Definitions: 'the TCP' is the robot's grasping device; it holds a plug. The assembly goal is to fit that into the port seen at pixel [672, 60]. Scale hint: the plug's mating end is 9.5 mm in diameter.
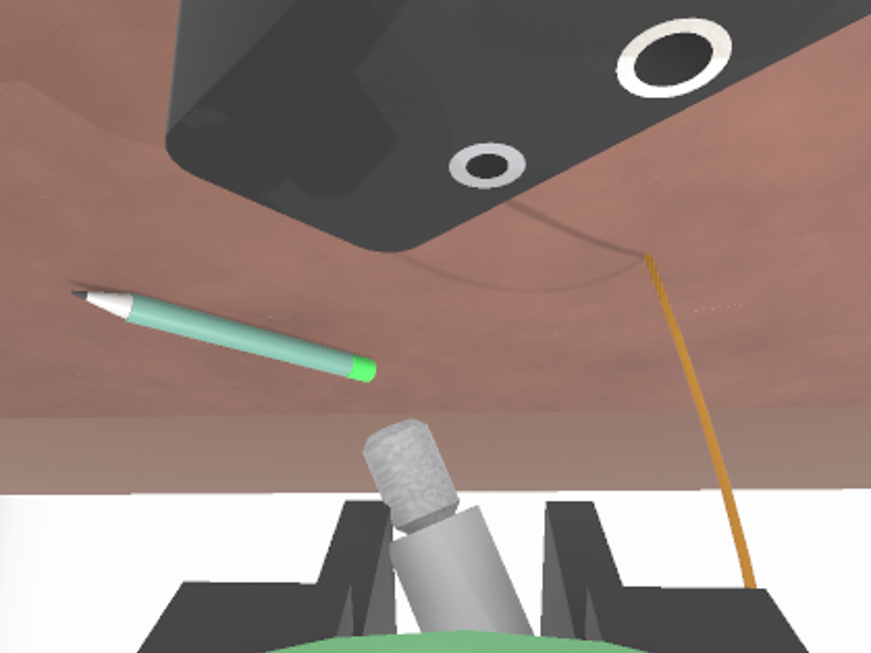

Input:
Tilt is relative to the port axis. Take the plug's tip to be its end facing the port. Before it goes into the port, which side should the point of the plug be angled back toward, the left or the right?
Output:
It should be angled back toward the right.

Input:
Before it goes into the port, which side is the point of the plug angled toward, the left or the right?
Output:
It's angled toward the left.

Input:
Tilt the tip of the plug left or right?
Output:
Right

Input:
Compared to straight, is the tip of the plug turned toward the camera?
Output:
Yes

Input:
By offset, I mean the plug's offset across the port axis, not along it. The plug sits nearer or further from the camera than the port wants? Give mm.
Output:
Further, 10.3 mm.

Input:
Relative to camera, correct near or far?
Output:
Near

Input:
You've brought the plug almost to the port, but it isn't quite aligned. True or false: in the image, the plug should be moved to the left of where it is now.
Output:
False
